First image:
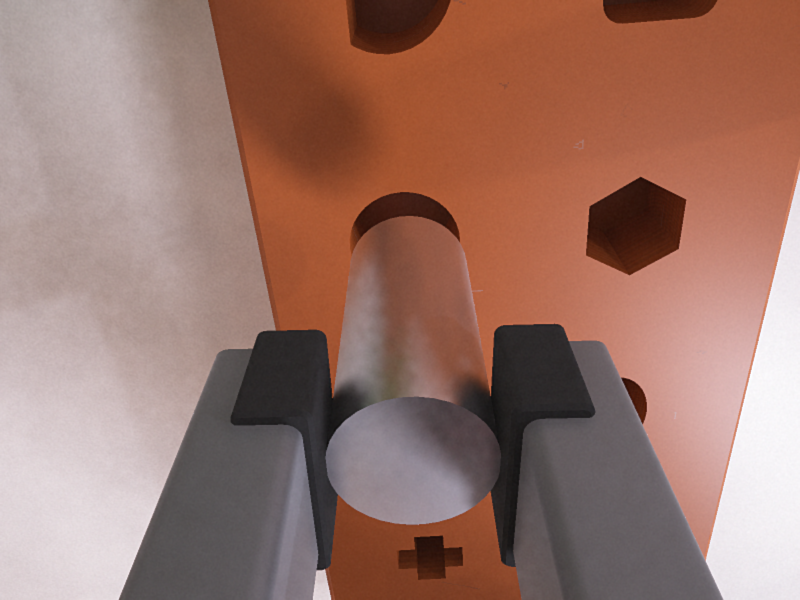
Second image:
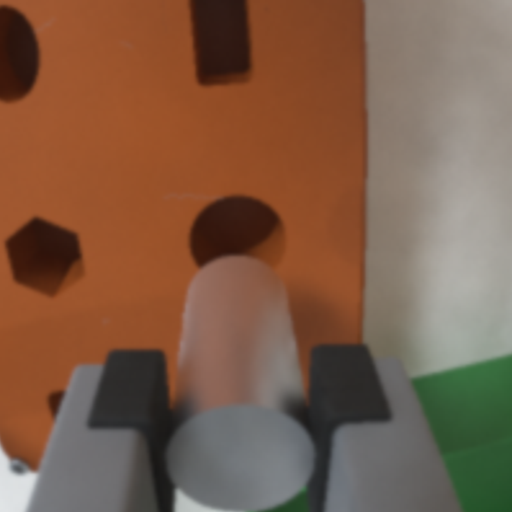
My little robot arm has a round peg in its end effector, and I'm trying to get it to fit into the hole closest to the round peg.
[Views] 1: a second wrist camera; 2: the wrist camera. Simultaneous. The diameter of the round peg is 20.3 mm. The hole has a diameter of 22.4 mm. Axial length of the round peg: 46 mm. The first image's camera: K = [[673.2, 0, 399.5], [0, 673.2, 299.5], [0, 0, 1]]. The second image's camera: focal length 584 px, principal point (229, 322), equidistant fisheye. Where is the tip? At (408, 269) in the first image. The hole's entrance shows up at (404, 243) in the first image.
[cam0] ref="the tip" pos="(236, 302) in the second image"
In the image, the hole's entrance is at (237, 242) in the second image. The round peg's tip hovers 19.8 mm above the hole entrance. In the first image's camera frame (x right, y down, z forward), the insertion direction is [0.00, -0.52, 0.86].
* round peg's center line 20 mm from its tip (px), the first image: (410, 334)
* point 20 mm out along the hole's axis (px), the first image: (405, 294)
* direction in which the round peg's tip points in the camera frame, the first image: [0.00, -0.52, 0.85]
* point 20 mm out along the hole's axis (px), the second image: (239, 280)
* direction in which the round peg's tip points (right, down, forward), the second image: [0.00, -0.50, 0.87]
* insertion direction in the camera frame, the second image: [0.00, -0.51, 0.86]
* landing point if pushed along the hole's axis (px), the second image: (235, 261)
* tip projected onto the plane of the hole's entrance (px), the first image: (407, 222)

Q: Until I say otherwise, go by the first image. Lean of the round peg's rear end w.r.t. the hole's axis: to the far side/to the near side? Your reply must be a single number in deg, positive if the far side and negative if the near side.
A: 0.5

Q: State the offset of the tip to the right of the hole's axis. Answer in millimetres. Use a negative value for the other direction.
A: 0.6

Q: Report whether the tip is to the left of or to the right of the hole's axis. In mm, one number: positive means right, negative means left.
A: 0.6

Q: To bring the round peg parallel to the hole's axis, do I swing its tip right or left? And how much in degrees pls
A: 0.0°

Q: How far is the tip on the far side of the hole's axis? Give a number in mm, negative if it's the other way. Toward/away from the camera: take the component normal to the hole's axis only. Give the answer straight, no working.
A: -4.8

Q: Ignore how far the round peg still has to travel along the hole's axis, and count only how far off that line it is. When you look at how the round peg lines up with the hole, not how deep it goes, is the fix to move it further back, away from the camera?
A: Yes
